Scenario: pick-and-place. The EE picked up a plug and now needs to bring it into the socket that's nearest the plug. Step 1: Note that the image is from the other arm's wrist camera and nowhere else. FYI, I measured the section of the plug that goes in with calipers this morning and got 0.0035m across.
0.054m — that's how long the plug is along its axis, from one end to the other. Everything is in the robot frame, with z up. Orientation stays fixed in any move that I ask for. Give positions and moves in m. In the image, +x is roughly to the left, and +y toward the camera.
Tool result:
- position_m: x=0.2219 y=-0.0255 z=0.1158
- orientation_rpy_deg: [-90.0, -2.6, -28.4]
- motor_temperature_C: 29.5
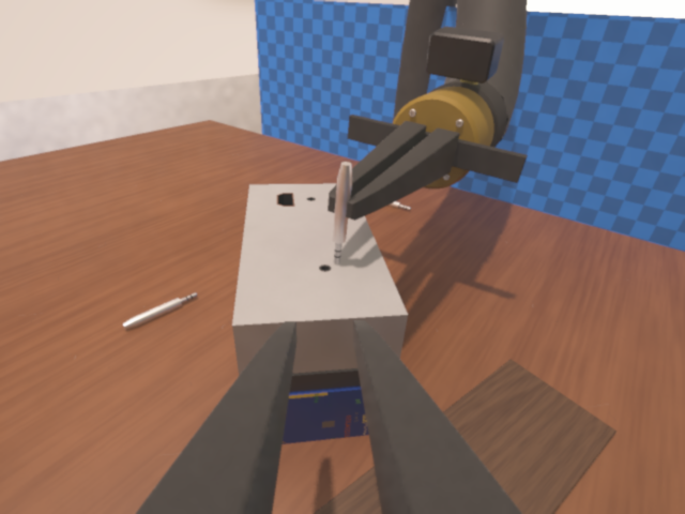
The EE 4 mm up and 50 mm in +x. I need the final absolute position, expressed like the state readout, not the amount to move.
x=0.2719 y=-0.0255 z=0.1198
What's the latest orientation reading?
[-90.0, -2.6, -28.4]
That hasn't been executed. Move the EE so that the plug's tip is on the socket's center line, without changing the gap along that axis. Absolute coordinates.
x=0.2277 y=-0.0202 z=0.1158
